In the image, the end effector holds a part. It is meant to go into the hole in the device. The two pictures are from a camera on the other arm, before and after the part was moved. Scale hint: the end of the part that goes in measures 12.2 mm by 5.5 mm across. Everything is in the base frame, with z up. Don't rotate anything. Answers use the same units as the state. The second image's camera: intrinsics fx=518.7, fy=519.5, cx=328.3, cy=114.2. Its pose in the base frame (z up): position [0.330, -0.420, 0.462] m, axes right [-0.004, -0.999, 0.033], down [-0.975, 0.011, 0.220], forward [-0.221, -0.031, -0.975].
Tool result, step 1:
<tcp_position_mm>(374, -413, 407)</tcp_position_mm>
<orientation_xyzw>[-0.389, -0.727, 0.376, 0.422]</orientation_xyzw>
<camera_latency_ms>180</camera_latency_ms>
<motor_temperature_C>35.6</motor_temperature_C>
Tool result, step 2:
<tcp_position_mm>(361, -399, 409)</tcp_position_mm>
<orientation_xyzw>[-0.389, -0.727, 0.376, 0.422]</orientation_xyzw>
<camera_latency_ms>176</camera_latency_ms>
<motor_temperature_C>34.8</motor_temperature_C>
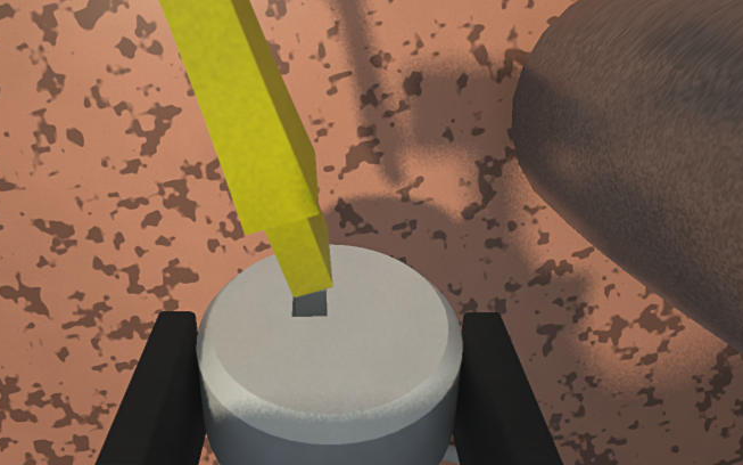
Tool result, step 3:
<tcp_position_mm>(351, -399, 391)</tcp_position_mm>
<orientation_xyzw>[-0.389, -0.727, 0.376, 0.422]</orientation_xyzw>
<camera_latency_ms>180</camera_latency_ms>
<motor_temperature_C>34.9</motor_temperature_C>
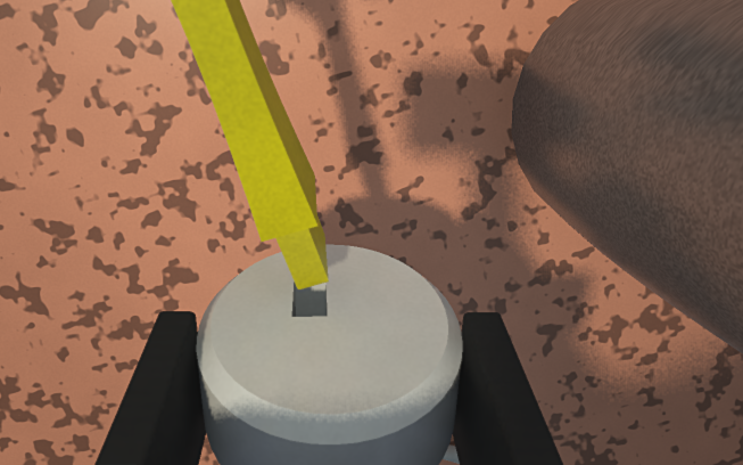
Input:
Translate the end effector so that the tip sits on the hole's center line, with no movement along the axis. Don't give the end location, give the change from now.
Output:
(0, 1, 2)
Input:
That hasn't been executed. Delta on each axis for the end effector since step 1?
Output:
(-23, 14, -16)
